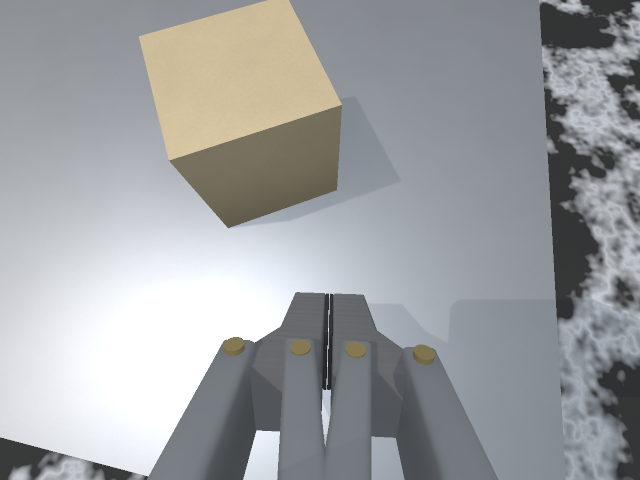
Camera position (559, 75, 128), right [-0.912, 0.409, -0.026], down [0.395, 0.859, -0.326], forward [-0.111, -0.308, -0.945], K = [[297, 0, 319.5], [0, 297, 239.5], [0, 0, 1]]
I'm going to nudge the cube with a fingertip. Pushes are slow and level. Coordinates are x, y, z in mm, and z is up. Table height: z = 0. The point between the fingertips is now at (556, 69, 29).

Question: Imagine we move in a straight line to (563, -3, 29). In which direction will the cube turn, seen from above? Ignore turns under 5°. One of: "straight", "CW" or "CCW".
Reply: CW

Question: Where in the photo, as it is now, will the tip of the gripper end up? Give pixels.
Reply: (236, 157)

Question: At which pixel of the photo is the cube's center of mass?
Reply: (253, 125)
